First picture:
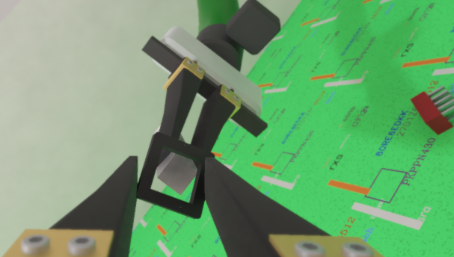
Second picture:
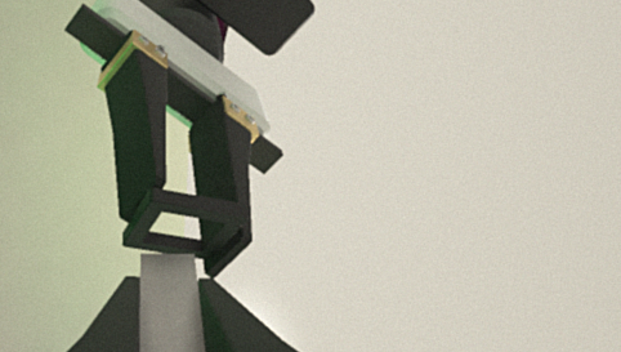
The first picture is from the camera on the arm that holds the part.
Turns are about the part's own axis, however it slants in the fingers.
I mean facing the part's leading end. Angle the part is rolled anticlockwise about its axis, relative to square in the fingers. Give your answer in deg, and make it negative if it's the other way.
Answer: 16

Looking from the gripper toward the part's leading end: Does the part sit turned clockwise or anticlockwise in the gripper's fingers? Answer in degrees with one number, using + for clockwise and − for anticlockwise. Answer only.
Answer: 16

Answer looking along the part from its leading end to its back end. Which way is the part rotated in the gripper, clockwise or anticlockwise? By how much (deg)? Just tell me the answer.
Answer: 16° anticlockwise
